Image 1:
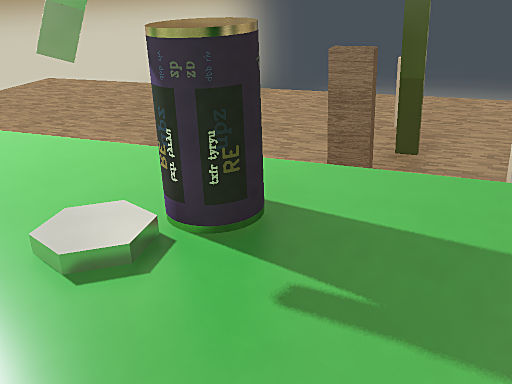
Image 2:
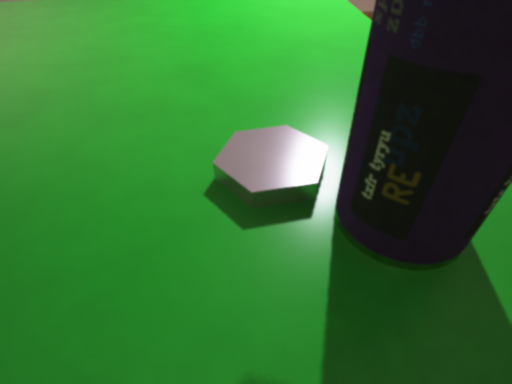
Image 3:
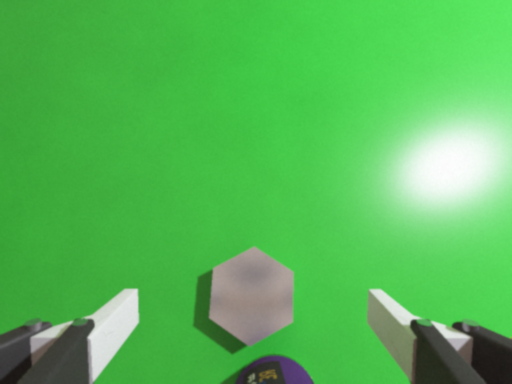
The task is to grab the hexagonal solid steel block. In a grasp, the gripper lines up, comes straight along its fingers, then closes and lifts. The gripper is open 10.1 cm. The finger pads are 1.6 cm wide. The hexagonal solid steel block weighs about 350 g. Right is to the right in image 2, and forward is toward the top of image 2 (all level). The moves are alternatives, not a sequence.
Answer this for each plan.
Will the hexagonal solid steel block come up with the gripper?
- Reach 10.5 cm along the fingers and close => No.
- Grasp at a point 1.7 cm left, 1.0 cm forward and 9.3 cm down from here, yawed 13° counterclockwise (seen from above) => No.
